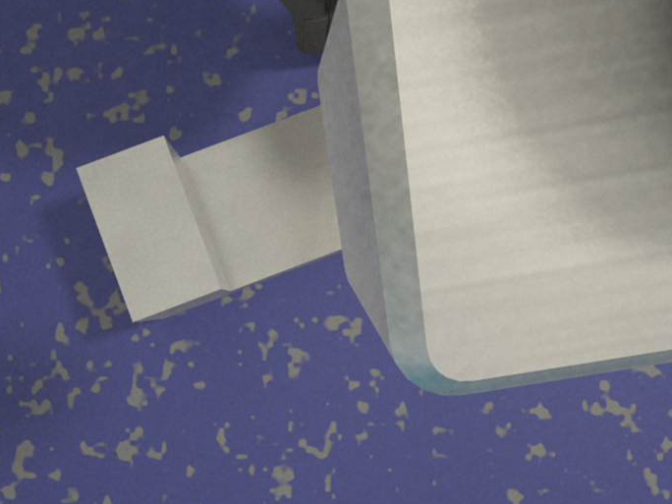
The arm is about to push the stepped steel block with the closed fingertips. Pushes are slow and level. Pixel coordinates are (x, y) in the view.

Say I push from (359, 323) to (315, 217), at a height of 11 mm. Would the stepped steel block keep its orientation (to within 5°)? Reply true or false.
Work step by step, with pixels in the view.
In the view, it goes mostly up.
The center of mass is at (218, 219).
The push's line passes right of the center of mass.
Pushing up, right of the center of mass, turns it counterclockwise.
Answer: false
